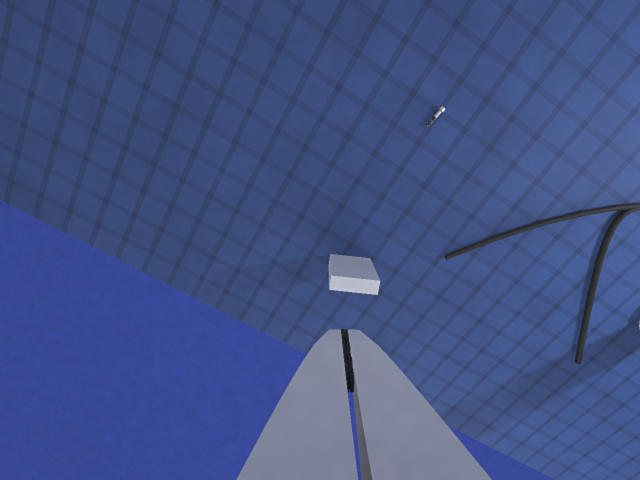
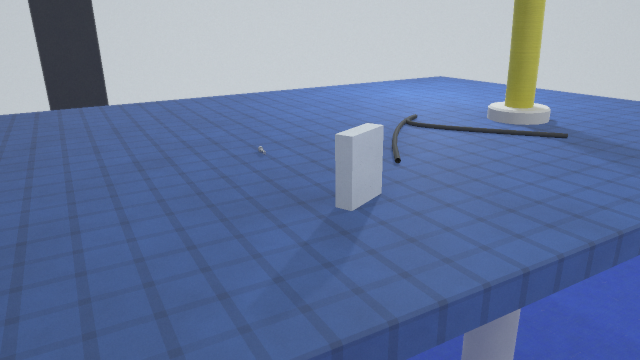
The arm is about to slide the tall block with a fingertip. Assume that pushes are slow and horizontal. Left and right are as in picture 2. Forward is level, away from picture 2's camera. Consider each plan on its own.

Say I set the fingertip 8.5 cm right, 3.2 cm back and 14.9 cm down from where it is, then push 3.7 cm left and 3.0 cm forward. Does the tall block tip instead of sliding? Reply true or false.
true

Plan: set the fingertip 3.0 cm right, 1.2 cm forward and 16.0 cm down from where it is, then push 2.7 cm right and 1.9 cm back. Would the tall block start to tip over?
Yes.
